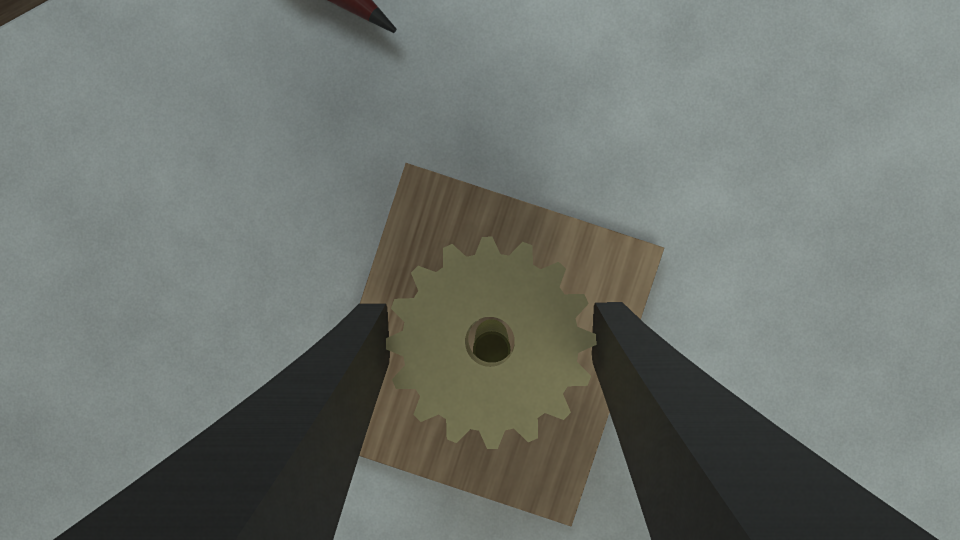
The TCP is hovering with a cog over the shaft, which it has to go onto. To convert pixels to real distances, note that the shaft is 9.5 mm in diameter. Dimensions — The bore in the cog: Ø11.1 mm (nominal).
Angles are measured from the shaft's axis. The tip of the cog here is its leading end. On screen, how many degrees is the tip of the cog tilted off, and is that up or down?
4°, down

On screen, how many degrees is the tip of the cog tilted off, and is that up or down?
4°, down

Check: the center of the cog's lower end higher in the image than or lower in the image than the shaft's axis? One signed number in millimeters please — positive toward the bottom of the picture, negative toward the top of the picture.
-3.6

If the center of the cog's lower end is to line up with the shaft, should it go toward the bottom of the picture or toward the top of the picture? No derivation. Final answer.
Down

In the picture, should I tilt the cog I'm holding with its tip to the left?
Yes

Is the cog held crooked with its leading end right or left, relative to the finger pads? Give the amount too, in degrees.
2° right

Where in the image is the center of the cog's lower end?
[491, 339]

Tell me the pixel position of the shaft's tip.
[491, 350]

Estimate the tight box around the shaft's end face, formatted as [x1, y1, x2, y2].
[475, 334, 508, 366]

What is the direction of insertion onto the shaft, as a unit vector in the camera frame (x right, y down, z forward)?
[0.01, -0.01, 1.00]

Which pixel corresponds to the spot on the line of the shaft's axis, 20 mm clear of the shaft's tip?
[492, 364]

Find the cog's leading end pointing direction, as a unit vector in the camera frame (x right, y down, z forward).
[0.06, 0.06, 1.00]

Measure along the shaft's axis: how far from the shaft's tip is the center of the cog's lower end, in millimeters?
Unclear from nearly end-on: about 0 to 13 mm. A look from the side would help.

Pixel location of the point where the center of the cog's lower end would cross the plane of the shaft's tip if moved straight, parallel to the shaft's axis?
[491, 336]
